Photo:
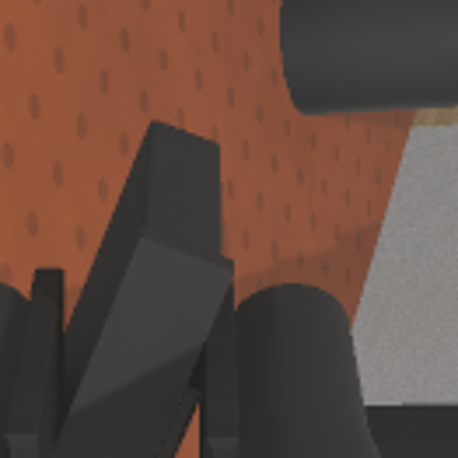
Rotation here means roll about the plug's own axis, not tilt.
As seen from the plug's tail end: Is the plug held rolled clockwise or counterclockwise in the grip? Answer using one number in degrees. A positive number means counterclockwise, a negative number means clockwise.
-20

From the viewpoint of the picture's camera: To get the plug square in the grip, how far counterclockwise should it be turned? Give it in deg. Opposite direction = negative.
20

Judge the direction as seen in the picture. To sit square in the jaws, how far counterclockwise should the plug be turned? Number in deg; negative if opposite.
20

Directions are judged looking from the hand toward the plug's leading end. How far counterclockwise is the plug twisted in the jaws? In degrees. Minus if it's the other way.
-20
